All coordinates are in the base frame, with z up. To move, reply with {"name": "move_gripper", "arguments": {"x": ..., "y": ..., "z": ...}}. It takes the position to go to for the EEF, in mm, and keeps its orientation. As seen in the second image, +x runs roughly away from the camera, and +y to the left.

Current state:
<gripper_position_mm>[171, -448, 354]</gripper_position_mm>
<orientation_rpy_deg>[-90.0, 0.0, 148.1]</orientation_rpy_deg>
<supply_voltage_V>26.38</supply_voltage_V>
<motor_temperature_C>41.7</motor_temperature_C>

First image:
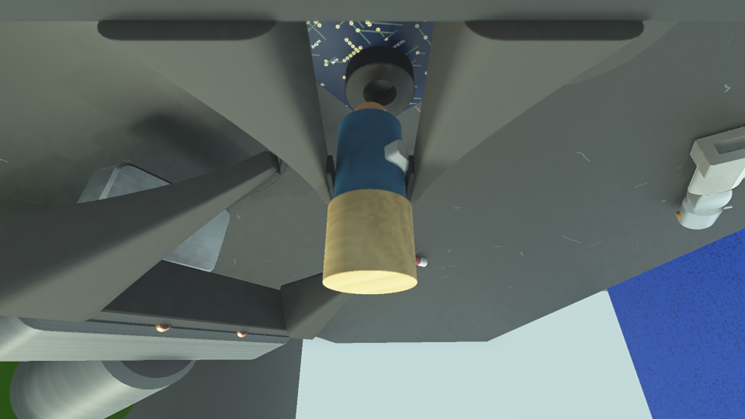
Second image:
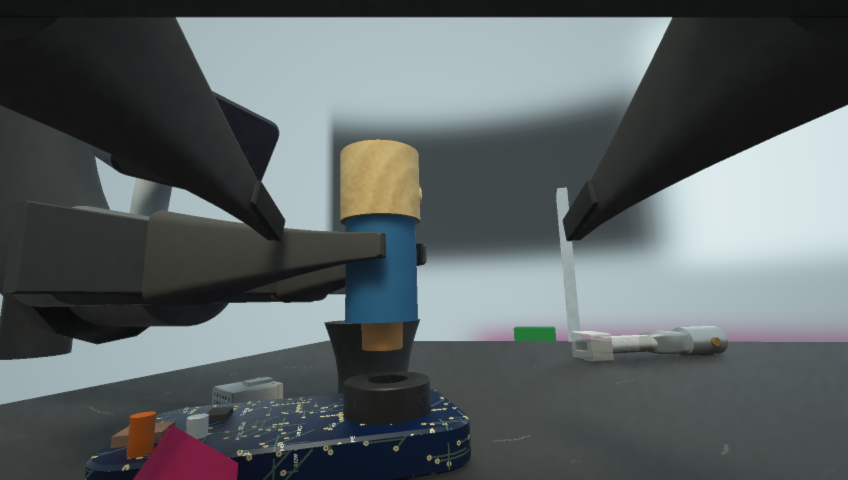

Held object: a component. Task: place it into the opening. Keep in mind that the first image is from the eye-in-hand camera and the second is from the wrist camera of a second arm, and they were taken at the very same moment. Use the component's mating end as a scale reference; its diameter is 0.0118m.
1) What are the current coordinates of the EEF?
[171, -448, 354]
